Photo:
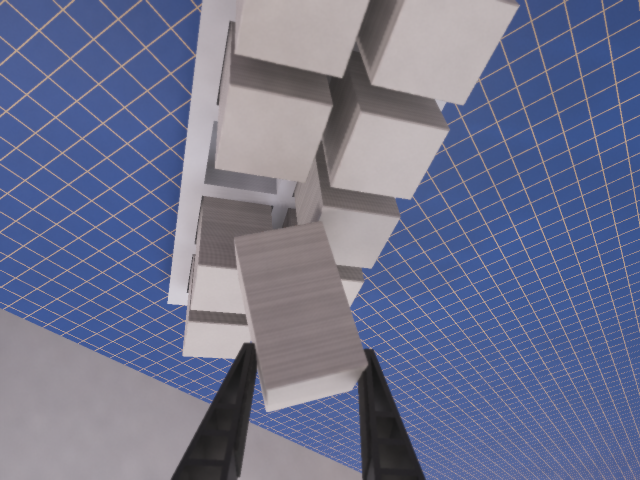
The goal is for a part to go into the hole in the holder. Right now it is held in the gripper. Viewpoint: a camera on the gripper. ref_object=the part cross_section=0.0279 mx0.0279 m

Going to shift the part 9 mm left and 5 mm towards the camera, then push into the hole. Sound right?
No. Swing the part's back end 10 degrees left and 13 degrees towards the camera, pivoting on its leading end. Turn it 13 degrees clockwise, as seen from its back end. Then make that move, and push it straight in.

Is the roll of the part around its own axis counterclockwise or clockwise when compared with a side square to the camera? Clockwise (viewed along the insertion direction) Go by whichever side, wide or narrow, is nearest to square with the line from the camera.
Clockwise

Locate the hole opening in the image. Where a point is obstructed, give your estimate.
(247, 160)

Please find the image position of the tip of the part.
(277, 250)

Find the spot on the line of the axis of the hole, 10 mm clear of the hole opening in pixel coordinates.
(247, 177)

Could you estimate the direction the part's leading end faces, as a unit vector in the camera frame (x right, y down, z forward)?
[-0.26, -0.84, 0.47]

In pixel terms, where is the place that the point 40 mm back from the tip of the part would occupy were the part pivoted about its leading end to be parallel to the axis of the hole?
(284, 356)

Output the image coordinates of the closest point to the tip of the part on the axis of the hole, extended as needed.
(248, 240)

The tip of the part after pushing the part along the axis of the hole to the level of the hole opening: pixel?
(272, 170)
